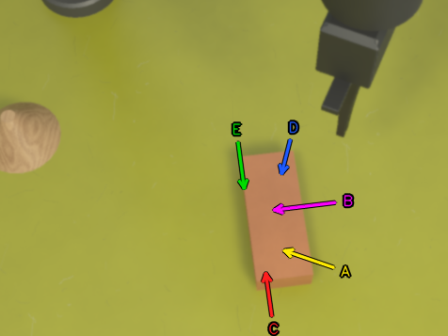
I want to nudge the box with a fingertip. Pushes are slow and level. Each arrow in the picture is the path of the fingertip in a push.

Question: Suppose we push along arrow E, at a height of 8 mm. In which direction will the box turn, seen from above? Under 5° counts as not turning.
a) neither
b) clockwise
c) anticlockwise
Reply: c
